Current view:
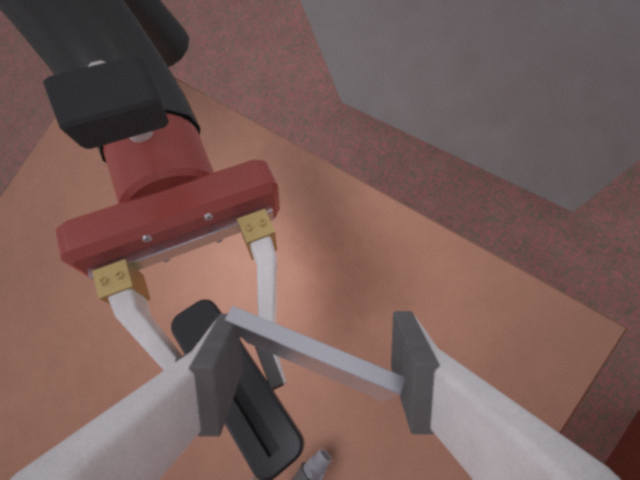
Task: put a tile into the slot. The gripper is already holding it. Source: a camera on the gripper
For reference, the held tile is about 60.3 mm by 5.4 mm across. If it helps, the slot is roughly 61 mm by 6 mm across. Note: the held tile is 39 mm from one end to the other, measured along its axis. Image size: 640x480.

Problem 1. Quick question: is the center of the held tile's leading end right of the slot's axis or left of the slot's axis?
Right

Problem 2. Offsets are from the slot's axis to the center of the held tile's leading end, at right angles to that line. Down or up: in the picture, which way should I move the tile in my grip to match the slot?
down

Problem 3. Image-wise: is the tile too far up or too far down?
Too far up

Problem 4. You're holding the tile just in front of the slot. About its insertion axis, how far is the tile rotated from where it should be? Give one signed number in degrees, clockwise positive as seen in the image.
-31°

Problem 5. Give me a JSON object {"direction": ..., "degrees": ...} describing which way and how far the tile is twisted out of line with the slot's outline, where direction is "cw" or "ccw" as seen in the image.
{"direction": "ccw", "degrees": 31}

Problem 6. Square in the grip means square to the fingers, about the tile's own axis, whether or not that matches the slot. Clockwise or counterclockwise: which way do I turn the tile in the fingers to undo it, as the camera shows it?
counterclockwise

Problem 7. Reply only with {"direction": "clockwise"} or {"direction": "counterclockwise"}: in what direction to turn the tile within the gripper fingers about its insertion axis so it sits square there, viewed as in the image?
{"direction": "counterclockwise"}

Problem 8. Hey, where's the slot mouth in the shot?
[236, 391]

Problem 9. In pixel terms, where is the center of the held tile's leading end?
[314, 364]

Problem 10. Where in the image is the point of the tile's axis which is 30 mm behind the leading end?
[312, 352]

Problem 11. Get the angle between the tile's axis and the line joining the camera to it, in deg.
8°

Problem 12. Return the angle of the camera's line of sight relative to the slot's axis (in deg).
12°

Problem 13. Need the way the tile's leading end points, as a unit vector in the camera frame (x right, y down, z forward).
[0.01, 0.44, 0.90]

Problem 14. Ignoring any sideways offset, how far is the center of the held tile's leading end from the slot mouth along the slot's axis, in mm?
Unclear when looking along the axis: roughly 12 to 32 mm. A look from the side would help.

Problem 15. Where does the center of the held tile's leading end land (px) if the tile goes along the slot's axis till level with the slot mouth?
[314, 372]

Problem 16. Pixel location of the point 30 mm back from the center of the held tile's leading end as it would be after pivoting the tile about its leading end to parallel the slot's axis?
[315, 350]
